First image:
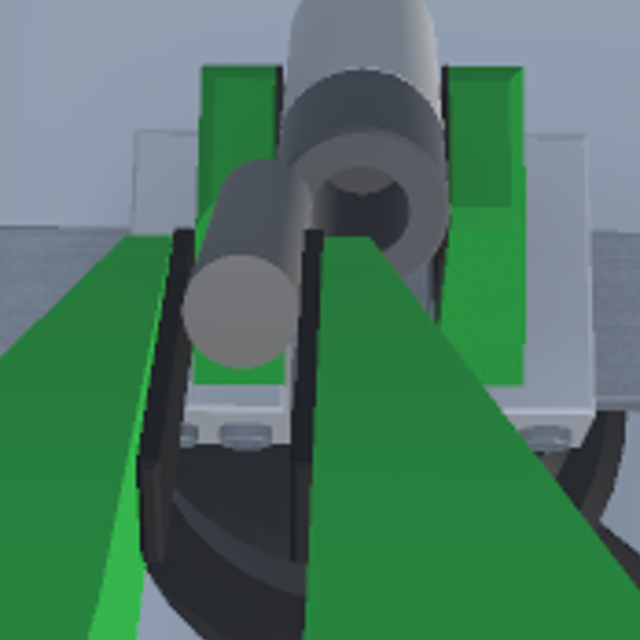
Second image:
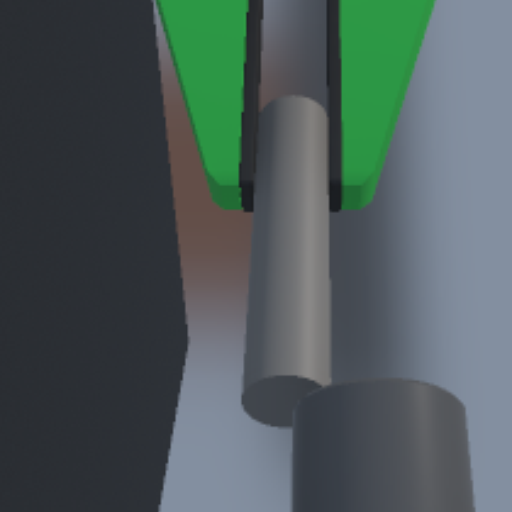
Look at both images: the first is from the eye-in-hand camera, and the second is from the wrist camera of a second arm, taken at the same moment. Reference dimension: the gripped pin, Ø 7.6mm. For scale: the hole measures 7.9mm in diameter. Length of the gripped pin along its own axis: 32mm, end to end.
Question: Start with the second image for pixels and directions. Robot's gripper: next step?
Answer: Tilt the gripped pin's tail end 11.7 degrees towards the camera, pivoting on its tip. Move the gripped pin 7.8 mm right and 0.8 mm towards the camera. Then slide it straight in.
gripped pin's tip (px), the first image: (264,205)
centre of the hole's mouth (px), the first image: (361,211)
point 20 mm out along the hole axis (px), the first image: (360,327)
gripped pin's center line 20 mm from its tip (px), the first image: (251,266)
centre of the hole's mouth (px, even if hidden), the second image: (378,409)
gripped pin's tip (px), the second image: (286,402)
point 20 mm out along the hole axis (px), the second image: (370,188)
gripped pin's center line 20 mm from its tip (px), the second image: (291,209)
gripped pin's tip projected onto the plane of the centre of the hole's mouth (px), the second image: (286,413)
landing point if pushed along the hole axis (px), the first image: (265,200)
